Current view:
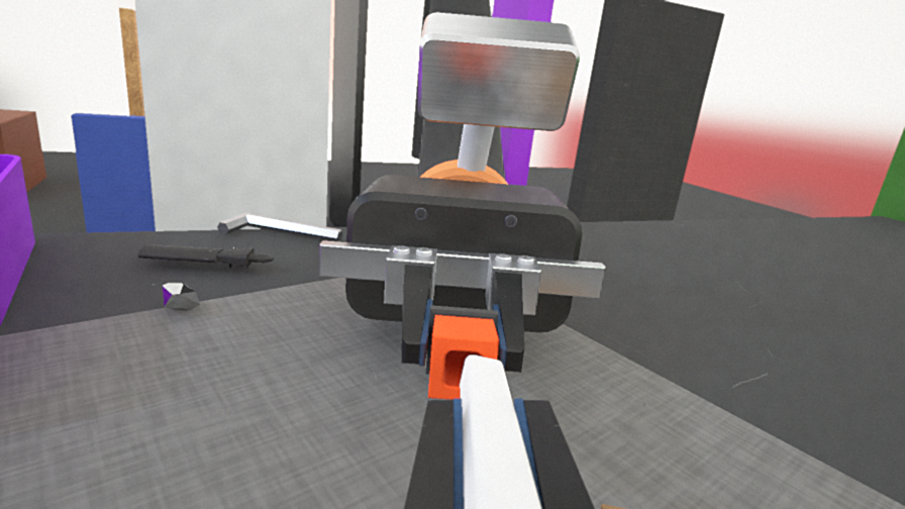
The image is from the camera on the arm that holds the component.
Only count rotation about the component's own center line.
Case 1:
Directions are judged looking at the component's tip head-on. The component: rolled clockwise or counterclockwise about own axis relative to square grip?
counterclockwise

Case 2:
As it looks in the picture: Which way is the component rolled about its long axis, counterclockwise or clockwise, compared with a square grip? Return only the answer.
clockwise

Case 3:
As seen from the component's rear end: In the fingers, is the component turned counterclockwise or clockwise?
clockwise
